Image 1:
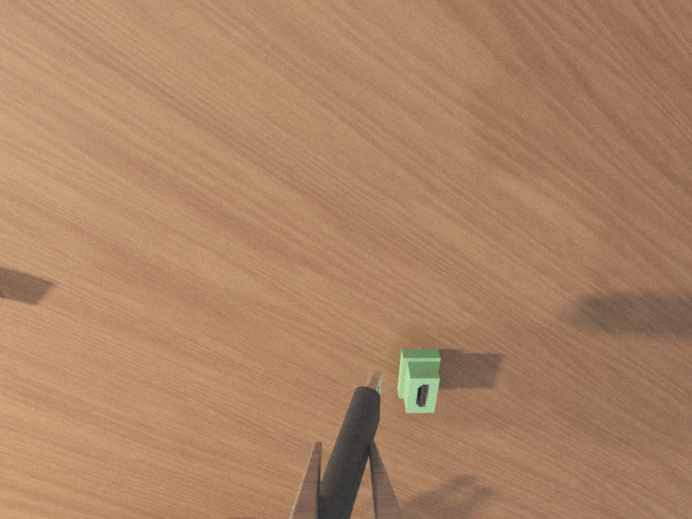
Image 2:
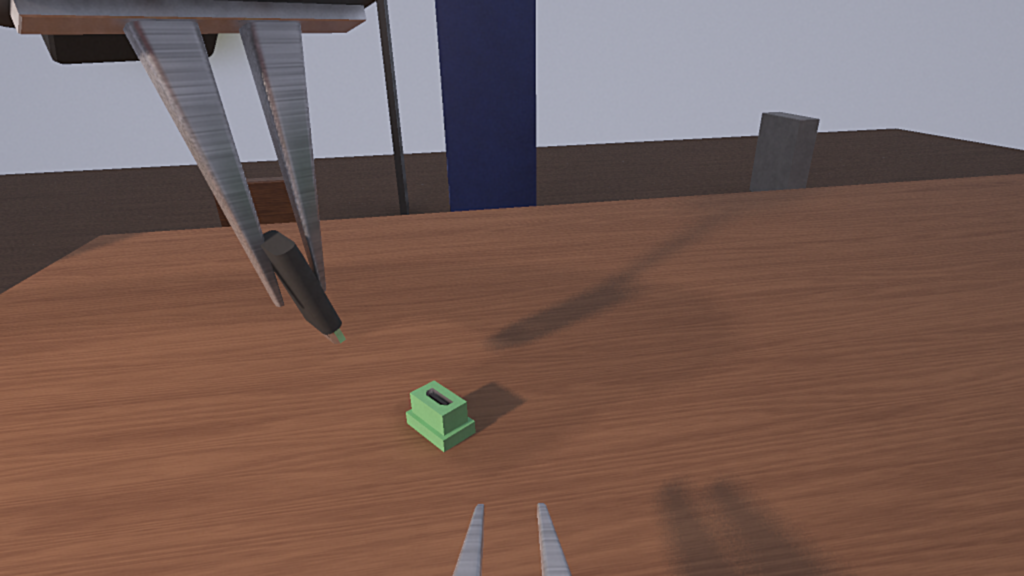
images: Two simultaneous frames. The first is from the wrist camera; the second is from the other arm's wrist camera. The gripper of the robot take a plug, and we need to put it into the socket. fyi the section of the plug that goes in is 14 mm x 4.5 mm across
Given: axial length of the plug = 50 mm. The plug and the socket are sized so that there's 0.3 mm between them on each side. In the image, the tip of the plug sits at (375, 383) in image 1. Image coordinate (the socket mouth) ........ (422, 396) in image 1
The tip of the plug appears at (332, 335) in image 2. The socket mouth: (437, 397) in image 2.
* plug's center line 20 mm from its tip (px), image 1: (358, 433)
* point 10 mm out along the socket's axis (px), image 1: (426, 414)
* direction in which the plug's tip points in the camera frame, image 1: [0.32, -0.59, 0.74]
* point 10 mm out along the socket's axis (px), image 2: (435, 377)
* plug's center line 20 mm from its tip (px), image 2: (311, 301)
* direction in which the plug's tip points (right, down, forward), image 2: [0.18, 0.72, 0.67]
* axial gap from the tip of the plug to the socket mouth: 25.3 mm
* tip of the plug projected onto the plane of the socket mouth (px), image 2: (342, 386)
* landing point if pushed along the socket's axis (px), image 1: (370, 334)

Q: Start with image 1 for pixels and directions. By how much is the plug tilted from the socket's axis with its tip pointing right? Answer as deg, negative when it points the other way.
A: +20

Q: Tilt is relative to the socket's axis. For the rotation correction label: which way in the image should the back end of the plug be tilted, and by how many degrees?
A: Right, 20°

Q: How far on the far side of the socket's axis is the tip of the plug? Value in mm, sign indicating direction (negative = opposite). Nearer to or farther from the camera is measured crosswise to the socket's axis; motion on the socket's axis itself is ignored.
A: -40.0

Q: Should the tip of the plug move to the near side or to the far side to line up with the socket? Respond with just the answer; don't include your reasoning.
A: far side

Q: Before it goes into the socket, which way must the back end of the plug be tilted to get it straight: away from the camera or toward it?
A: The back end must be tilted 3° toward the camera.

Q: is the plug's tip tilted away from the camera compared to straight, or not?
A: no

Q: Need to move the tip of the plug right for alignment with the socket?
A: yes

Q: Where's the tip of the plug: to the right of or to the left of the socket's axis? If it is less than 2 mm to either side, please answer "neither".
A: left
